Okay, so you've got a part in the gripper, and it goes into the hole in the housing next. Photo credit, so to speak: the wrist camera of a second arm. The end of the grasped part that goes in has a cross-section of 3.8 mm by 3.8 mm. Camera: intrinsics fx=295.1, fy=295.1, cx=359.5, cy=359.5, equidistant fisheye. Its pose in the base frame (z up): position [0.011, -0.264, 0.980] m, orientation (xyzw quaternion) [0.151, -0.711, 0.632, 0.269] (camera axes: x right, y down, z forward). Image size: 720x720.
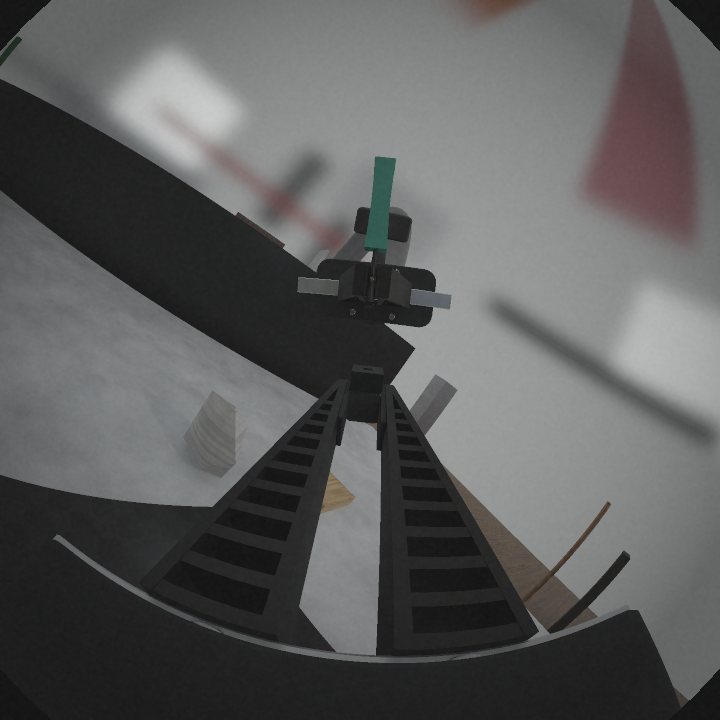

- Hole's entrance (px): (367, 369)
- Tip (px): (367, 319)
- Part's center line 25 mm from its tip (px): (374, 263)
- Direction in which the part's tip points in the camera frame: [-0.11, 0.97, 0.20]
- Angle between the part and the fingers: 90 degrees
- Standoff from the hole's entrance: 23 mm
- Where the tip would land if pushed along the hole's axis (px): (362, 368)
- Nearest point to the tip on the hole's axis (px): (373, 319)
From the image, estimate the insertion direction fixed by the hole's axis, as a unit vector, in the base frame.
[-0.49, -0.05, -0.87]
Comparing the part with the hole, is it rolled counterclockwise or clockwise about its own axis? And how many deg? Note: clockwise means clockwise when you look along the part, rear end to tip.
Unclear from this view: probably between 39 degrees clockwise and 16 degrees counterclockwise. A closer look or another angle would help.
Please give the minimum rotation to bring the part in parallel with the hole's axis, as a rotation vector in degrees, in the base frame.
[0, 0, 0]
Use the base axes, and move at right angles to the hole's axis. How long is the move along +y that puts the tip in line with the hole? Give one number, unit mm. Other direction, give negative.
0
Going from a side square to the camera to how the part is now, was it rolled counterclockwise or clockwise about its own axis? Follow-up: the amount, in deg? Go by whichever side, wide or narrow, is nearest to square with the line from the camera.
Can't tell exactly from this view: probably between 45 degrees clockwise and 10 degrees counterclockwise. I'd look again from closer, or from another side.
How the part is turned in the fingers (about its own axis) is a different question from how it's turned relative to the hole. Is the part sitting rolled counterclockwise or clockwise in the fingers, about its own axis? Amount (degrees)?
Unclear from this view: somewhere between 11 degrees clockwise and 44 degrees counterclockwise. I'd look again from closer, or from another side.
